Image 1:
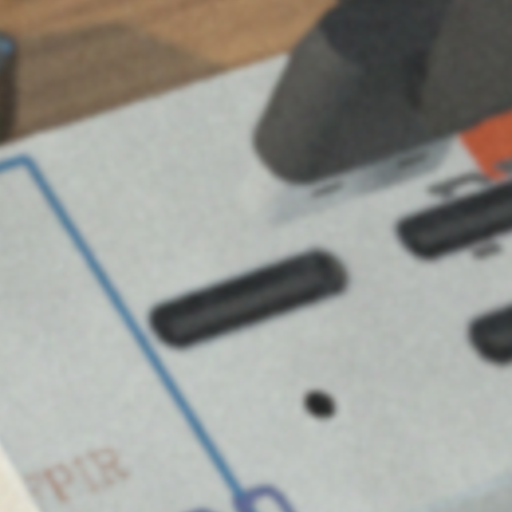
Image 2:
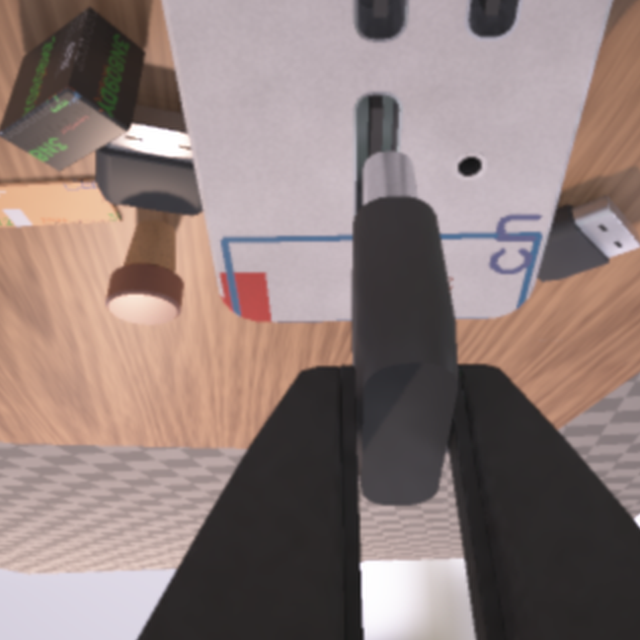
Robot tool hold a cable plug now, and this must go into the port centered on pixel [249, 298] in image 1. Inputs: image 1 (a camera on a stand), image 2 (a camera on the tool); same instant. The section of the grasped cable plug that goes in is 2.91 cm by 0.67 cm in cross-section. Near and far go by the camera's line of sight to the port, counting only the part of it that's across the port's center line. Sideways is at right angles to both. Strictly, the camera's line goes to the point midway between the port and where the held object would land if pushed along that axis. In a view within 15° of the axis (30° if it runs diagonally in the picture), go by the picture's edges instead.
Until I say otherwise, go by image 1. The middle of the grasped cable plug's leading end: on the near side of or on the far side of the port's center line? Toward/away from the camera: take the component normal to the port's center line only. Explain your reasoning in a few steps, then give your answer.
Image 1: leading end at [342, 178], port at [249, 298]
Image 2: leading end at [385, 233], port at [376, 168]
Let g be the gap along the axis, d the offset away from image 1's camera, and s the offset to the right in image 1
s ≈ 3.5 mm
In image 1 it looks 18.6 mm out along the axis: 0.61 g + 0.79 d = 18.6
In image 2 it looks 9.5 mm out along the axis: 0.6 g - 0.69 d - 0.4 s = 9.5
Solving: g = 24.0 mm, d = 5.0 mm
Answer: far side
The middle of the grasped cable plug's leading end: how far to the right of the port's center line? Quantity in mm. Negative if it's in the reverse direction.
3.5
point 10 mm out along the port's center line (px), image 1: [271, 255]
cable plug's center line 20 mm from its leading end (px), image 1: [391, 82]
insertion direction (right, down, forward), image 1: [-0.14, 0.67, 0.73]
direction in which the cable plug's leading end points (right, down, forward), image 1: [-0.14, 0.67, 0.73]
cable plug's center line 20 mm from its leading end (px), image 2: [395, 342]
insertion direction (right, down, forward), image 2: [-0.01, -0.69, 0.73]
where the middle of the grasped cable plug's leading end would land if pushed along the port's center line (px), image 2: [376, 139]
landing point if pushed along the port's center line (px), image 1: [287, 284]
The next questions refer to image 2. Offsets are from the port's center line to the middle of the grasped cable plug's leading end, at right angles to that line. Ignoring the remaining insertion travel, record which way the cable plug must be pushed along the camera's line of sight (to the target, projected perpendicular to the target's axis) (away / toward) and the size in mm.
Away, 6.0 mm
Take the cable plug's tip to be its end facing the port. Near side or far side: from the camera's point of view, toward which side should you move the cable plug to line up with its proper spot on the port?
Far side
